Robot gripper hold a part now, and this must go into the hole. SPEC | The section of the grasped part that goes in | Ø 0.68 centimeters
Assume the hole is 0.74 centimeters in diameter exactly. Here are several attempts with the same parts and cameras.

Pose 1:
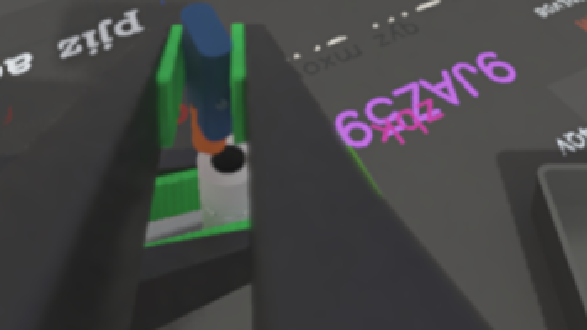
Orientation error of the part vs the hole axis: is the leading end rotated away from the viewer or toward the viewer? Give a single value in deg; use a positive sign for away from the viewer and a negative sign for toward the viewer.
2.7
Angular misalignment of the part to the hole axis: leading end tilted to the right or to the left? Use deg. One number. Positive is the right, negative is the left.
-1.0
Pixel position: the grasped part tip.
[210, 140]

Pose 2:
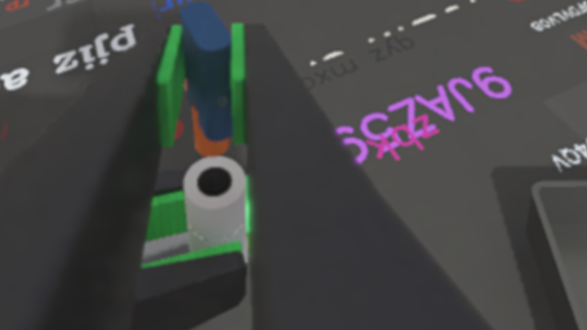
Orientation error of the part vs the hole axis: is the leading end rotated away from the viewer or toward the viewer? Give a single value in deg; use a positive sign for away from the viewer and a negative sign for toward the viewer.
0.3
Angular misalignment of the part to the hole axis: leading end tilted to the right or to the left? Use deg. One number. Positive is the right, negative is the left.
0.1
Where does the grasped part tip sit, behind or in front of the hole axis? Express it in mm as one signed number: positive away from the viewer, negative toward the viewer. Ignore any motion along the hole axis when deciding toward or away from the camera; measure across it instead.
0.1
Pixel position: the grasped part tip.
[212, 143]
